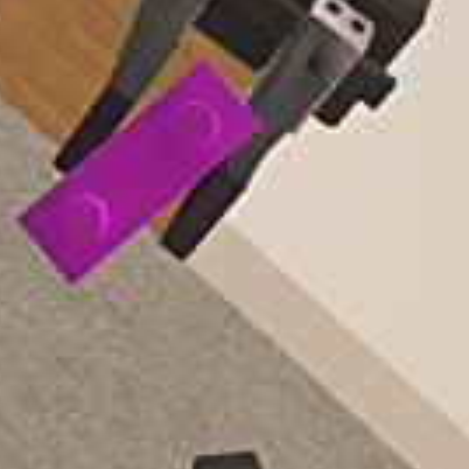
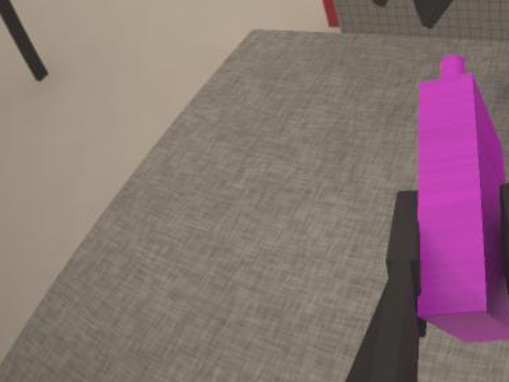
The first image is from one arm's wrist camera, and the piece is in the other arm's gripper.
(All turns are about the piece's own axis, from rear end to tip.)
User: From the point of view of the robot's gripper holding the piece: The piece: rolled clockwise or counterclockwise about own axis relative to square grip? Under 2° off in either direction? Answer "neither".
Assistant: counterclockwise

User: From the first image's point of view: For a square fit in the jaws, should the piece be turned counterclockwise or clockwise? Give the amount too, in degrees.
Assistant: counterclockwise, 13°

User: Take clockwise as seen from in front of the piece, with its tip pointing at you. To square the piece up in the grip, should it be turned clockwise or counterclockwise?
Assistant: counterclockwise

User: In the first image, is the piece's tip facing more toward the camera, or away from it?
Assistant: toward

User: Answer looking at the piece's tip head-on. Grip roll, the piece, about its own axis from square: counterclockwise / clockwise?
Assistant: clockwise
